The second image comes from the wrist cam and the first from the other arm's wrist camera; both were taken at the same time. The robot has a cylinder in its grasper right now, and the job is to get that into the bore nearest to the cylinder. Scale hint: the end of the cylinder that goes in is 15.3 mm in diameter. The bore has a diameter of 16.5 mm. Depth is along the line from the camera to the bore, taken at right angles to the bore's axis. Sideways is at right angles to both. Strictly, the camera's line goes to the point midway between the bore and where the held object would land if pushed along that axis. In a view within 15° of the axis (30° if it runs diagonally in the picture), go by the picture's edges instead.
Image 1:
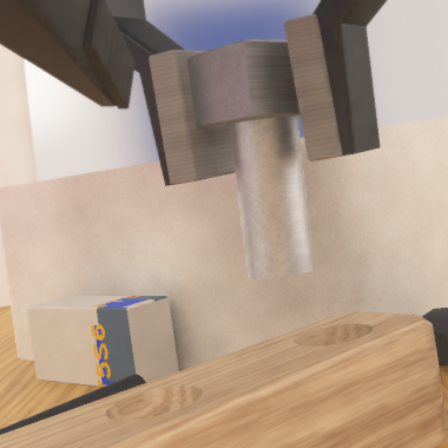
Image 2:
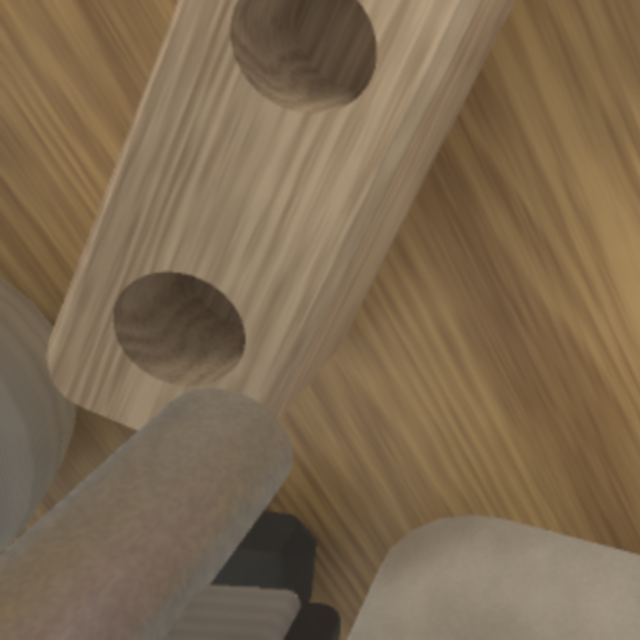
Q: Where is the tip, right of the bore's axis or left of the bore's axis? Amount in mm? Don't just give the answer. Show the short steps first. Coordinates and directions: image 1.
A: Tip at [281, 272], bore at [333, 334]
Gap along the axis ≈ 12.9 mm
Pushed straight in, it lands at [290, 330]
Its miss has a component of 42.5 px left
Scale that way ≈ 4.66 px/mm
Offset = 42.5 / 4.66 = 9.1 mm
So: left, 9.1 mm
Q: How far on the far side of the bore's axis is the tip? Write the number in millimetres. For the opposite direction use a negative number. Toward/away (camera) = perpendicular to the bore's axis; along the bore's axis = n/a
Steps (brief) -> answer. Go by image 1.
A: Image 1: tip at [281, 272], bore at [333, 334]
Image 2: tip at [224, 446], bore at [179, 330]
Let g be the gap along the axis, d the offset away from image 1's camera, and s the offset to the right in image 1
s ≈ -9.1 mm
In image 1 it looks 15.0 mm out along the axis: 0.97 g + 0.22 d + 0.01 s = 15.0
In image 2 it looks 13.1 mm across the axis (down is positive): 0.97 d - 0.26 s = 13.1
Solving: g = 13.0 mm, d = 11.1 mm
So: 11.1
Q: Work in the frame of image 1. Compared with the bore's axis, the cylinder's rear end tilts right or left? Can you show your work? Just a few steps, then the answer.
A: Tip at [281, 272]
50 mm back along its center line: [255, 50]
If it were straight, that would be at [248, 51]
The difference has a component of 6.9 px right
At about 4.46 px/mm, that's 6.9 / 4.46 = 1.5 mm
Its rear end leans asin(1.5 / 50) = 2° that way, so its tip points left
So: right
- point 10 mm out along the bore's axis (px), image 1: [326, 286]
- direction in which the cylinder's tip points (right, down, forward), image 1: [0.12, 0.99, -0.06]
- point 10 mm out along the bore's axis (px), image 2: [118, 377]
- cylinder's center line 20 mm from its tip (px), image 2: [66, 622]
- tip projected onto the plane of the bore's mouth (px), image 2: [286, 376]
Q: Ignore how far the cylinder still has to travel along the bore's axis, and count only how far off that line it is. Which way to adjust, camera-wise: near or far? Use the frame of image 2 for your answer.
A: Far.
